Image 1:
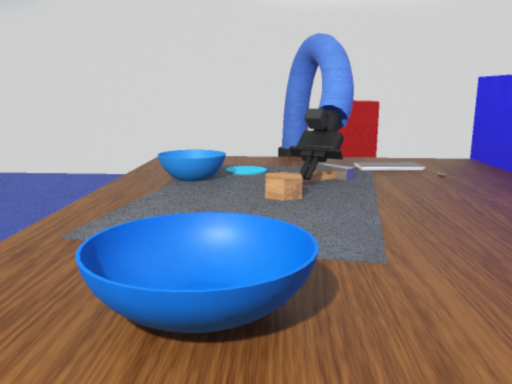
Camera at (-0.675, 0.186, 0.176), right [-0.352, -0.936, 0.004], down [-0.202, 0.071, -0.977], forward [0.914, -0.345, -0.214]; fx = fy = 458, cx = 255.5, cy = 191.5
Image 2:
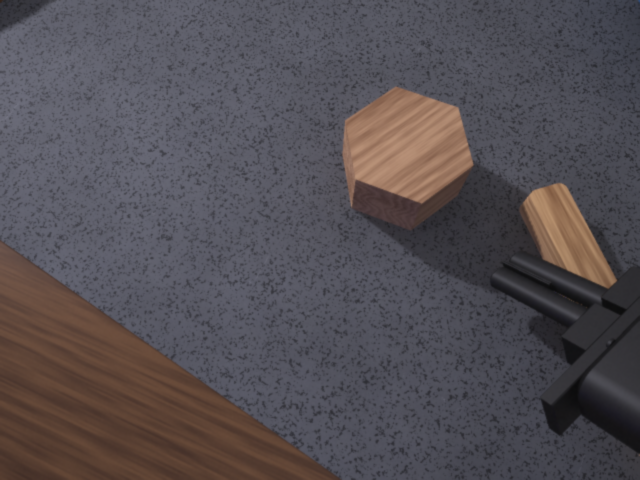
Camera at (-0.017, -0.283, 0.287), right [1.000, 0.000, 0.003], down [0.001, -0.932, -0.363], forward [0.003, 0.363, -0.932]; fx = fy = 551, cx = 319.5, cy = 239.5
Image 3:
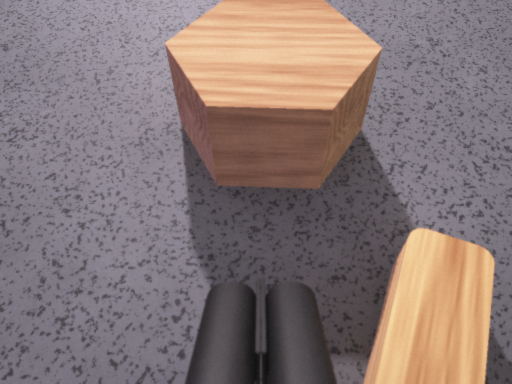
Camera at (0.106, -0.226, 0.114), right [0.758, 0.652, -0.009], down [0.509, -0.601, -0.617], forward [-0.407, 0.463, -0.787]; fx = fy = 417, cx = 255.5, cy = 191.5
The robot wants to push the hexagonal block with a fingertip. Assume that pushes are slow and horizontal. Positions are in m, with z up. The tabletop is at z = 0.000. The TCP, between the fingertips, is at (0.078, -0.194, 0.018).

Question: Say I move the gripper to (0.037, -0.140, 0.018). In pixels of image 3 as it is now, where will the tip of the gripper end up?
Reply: (269, 111)

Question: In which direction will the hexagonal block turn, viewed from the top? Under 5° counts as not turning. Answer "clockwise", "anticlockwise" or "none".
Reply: none
